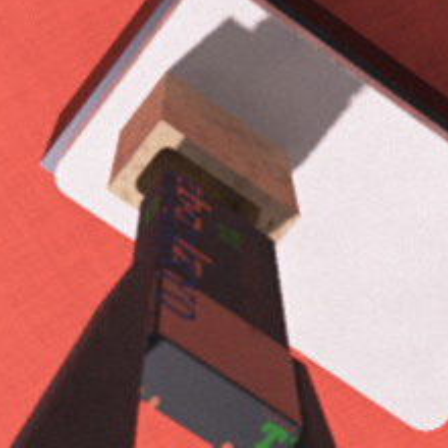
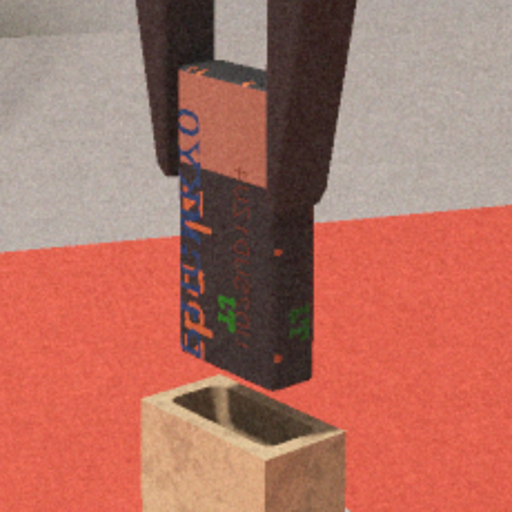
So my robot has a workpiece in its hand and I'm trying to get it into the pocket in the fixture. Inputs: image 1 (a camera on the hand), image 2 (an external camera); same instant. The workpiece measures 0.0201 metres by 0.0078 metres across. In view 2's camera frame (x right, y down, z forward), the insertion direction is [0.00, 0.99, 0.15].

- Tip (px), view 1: (207, 224)
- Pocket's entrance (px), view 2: (241, 414)
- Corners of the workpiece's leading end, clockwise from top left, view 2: (176, 350), (220, 337), (317, 379), (272, 394)
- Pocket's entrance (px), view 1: (204, 203)
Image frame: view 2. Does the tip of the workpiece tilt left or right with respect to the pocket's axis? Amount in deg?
0°
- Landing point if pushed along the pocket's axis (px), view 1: (207, 202)
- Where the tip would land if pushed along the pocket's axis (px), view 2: (245, 414)
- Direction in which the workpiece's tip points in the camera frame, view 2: [0.00, 0.99, 0.15]
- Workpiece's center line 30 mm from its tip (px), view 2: (245, 147)
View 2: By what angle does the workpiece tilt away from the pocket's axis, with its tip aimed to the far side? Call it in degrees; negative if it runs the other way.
0
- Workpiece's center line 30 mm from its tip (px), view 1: (208, 350)
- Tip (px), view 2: (245, 364)
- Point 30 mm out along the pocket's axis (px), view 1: (204, 315)
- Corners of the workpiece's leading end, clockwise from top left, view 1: (167, 165), (279, 242), (247, 281), (135, 206)
